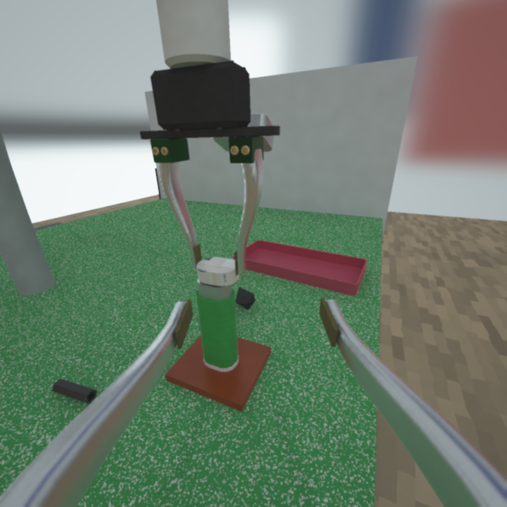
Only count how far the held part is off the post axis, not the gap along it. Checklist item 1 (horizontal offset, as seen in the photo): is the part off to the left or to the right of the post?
Right
